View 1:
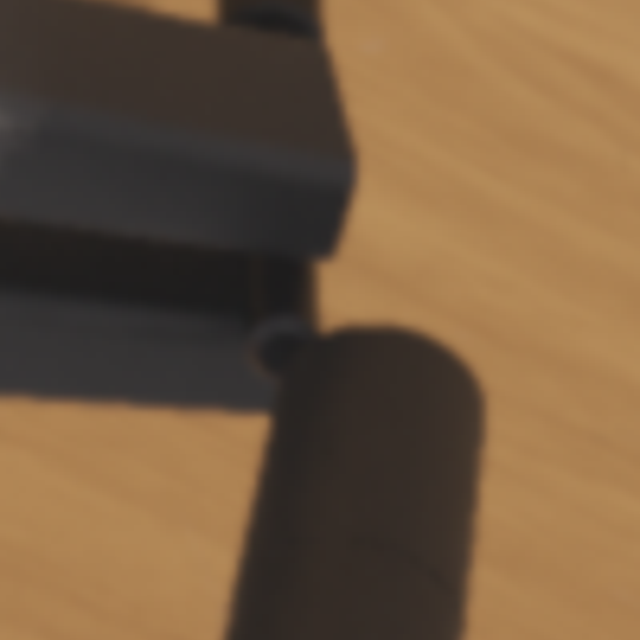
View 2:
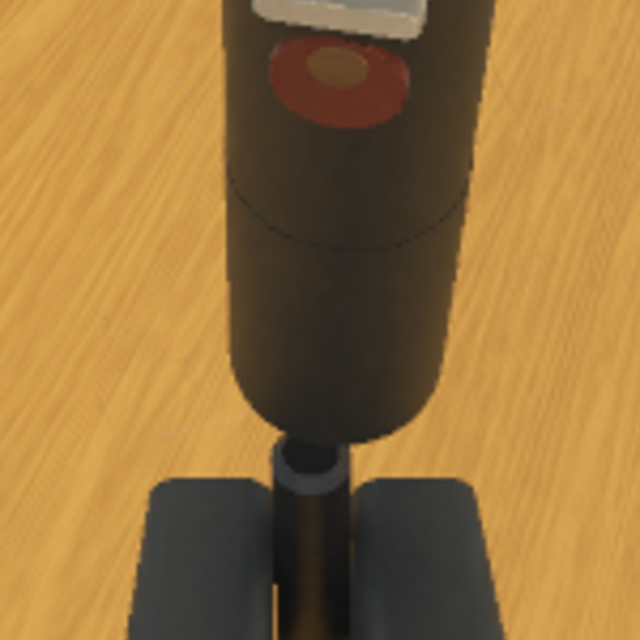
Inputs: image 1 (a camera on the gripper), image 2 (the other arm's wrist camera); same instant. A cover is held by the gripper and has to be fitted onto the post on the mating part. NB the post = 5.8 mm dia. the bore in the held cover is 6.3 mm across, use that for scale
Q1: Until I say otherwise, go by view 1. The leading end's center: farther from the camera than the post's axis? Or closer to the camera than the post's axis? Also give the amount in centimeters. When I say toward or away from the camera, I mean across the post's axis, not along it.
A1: 0.4 cm farther
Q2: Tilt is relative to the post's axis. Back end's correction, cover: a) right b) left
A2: a
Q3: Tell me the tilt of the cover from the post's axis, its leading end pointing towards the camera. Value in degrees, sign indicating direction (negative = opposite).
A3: -1.2
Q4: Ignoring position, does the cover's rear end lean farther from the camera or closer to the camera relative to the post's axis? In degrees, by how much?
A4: 1.2° closer
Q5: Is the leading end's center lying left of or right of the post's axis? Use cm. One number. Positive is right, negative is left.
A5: 0.7
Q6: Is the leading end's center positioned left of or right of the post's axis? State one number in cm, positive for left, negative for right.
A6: -0.7
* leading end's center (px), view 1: (380, 407)
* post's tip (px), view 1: (284, 355)
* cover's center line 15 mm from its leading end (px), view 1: (360, 536)
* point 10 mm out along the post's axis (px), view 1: (288, 439)
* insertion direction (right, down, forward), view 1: [0.01, -0.54, 0.84]
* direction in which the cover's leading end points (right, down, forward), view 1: [0.17, -0.53, 0.83]
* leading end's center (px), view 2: (335, 349)
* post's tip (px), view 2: (310, 451)
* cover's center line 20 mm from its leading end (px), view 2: (345, 190)
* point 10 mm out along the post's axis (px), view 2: (309, 360)
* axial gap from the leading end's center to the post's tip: 0.2 cm
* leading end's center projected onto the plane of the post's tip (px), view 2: (335, 362)
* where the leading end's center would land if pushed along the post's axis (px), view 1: (379, 394)
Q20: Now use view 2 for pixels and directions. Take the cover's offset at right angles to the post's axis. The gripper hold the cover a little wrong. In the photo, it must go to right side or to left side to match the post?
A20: Left side
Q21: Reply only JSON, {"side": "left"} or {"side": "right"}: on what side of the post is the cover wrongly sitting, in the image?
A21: {"side": "right"}
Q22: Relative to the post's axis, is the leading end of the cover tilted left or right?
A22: left
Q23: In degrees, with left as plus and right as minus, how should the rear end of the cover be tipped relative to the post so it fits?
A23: +1.6°
